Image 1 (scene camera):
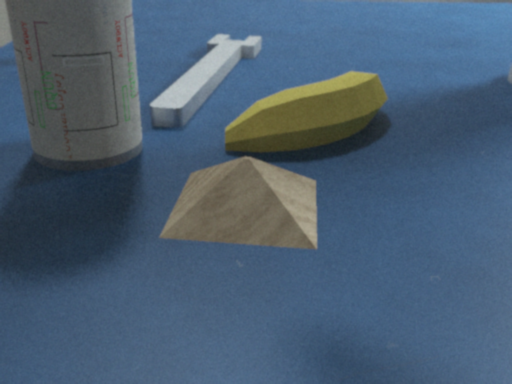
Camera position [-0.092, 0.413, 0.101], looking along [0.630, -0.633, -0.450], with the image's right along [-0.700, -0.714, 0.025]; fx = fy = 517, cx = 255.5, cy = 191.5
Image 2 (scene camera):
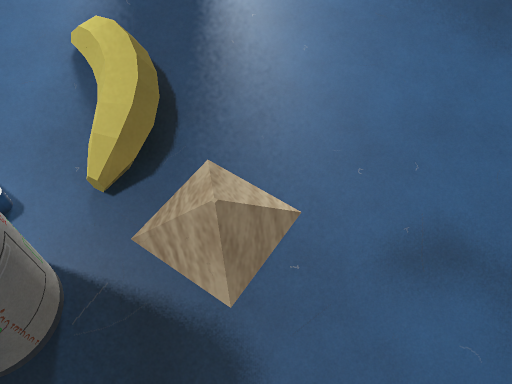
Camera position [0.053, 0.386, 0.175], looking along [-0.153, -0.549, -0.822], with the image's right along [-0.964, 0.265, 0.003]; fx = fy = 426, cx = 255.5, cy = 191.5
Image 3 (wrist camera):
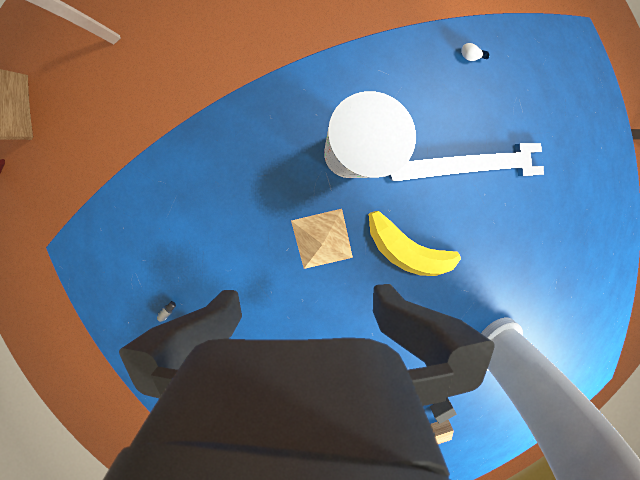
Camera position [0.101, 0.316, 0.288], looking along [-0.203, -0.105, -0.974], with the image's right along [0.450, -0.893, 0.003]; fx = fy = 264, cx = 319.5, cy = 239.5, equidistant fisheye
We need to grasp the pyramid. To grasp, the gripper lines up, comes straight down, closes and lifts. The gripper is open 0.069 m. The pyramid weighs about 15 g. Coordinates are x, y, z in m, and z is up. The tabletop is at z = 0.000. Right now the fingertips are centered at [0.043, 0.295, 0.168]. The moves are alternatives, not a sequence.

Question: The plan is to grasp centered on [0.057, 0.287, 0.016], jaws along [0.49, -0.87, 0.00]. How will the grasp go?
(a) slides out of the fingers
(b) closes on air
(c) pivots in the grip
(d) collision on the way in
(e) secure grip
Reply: a

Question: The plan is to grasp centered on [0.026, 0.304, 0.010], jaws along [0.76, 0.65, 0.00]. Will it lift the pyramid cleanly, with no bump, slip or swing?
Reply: No

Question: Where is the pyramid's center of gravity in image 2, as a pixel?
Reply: [217, 219]

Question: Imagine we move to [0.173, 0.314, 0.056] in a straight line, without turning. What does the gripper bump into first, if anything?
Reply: The can
